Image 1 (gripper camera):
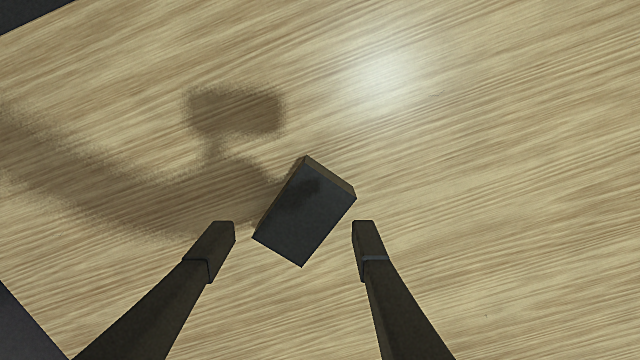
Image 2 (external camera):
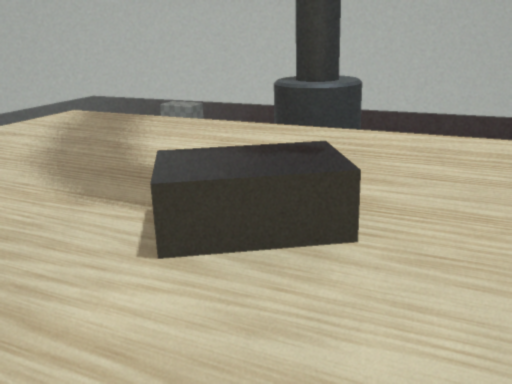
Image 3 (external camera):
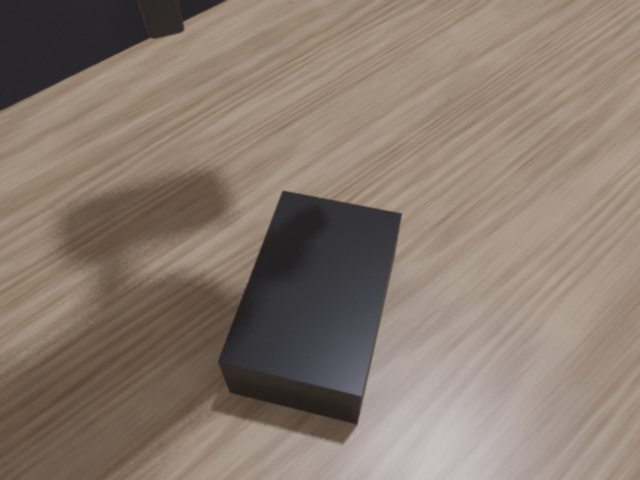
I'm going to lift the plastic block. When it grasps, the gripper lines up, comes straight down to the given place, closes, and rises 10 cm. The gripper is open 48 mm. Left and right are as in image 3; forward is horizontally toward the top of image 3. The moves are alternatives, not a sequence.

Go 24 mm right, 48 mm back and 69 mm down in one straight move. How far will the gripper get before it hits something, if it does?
All the way

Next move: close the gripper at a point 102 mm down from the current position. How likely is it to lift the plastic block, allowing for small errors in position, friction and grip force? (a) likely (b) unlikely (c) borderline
b
